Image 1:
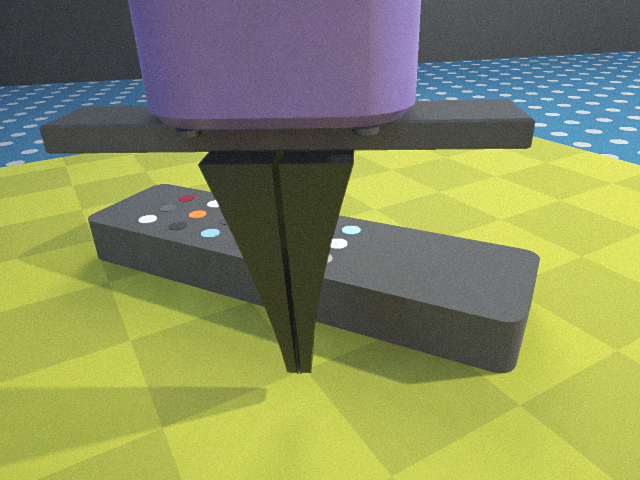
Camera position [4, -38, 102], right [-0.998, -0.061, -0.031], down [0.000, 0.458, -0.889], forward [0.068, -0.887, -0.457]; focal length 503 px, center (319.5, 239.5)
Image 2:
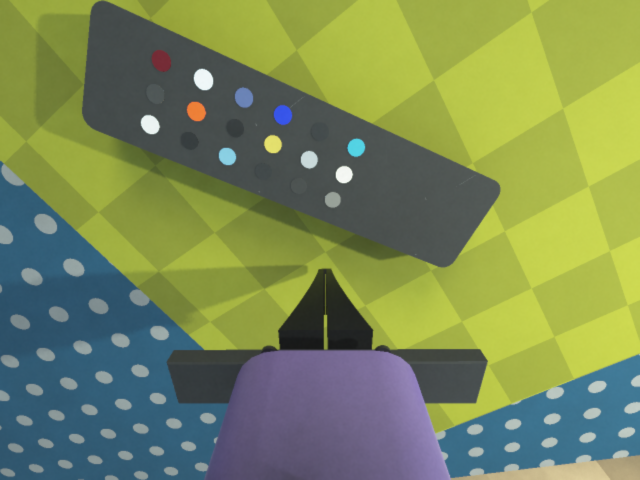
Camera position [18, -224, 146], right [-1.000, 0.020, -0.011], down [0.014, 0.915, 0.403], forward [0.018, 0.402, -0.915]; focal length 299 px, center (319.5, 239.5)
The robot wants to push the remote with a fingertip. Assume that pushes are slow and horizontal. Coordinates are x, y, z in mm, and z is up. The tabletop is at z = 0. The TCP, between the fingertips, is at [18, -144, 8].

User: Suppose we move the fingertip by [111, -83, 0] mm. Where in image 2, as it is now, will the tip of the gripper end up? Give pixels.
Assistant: [62, 105]

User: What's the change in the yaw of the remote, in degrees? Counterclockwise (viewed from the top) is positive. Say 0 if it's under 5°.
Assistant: 0

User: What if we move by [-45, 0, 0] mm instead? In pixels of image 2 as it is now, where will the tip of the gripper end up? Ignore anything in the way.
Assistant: [409, 271]
